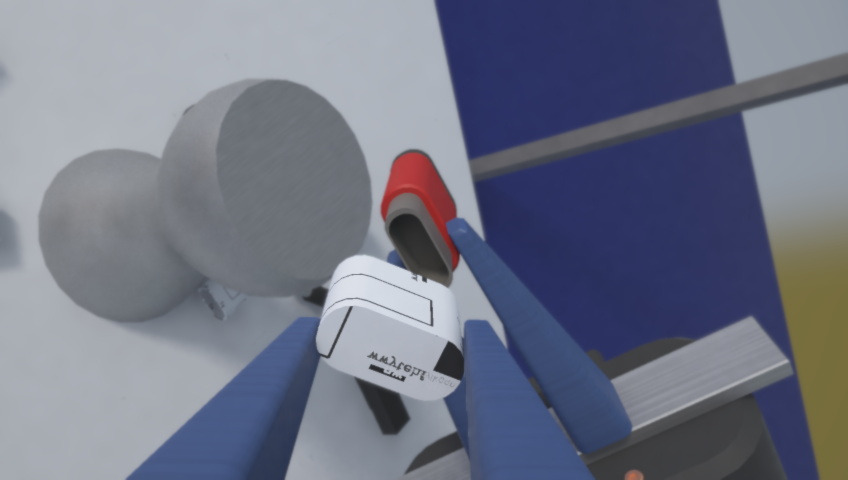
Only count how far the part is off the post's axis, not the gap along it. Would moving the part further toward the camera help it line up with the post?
Yes
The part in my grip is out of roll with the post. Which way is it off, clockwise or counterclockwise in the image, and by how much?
Counterclockwise, by 37.3°.
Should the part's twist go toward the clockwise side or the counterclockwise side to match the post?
clockwise
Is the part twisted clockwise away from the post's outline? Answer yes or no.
No
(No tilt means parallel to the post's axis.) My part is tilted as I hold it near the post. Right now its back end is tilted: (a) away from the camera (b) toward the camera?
a
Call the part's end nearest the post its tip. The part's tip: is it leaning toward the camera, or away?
toward
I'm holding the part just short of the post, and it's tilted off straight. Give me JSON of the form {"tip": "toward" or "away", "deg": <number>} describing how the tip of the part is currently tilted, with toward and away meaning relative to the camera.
{"tip": "toward", "deg": 2.7}
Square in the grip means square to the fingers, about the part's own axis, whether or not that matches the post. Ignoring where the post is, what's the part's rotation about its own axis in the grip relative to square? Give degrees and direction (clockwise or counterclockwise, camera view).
23.5° clockwise
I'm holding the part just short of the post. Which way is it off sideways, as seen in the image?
Left.
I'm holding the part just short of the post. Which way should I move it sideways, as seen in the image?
Right.
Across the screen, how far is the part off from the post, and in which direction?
4 mm to the left
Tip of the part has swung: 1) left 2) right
1
